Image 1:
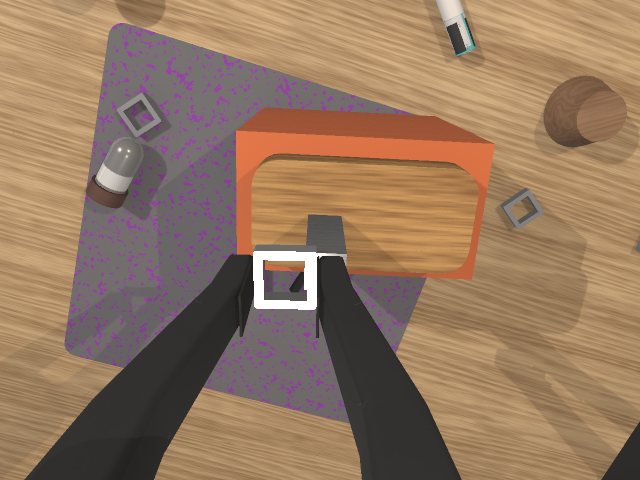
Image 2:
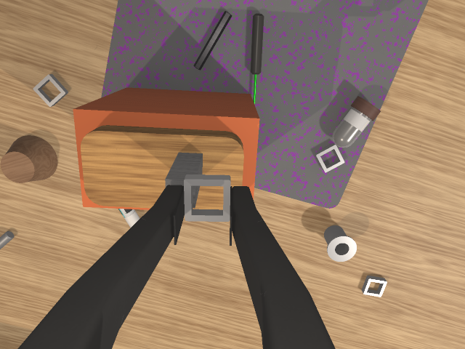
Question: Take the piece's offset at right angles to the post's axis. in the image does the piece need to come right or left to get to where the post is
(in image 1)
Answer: right

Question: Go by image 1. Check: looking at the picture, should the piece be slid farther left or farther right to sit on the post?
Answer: Farther right

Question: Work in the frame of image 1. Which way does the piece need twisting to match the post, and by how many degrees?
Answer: Clockwise, 1.7°
